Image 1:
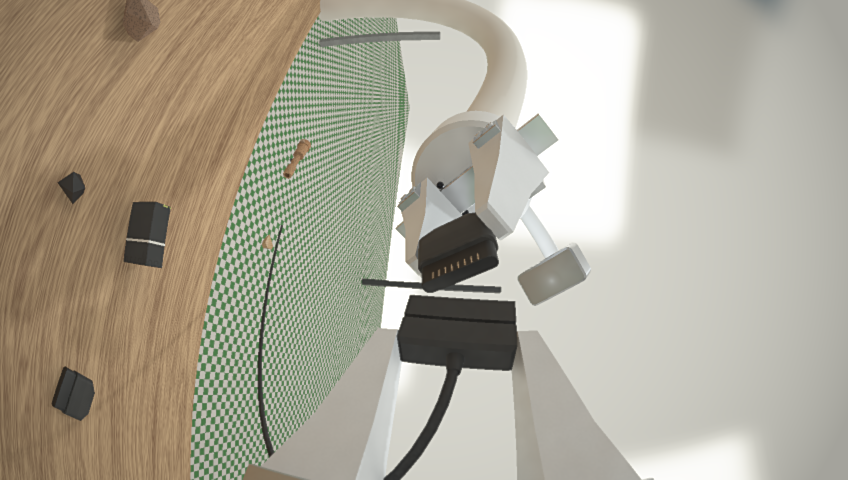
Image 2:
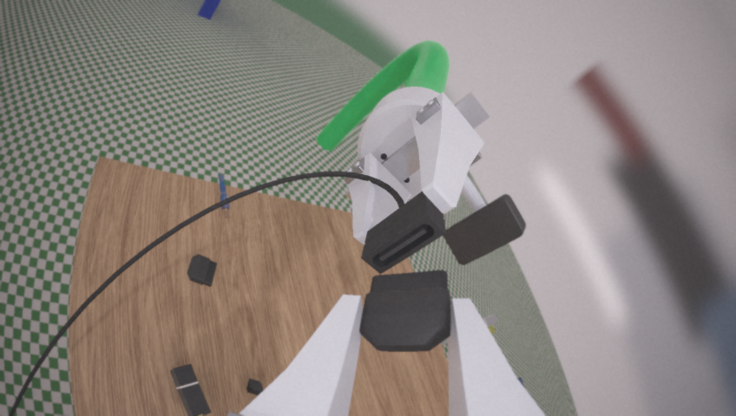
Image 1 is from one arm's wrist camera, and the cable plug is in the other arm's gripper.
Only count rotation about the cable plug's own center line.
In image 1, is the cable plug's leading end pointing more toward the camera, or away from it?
Toward

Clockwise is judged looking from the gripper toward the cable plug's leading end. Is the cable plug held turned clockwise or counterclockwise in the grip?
Counterclockwise
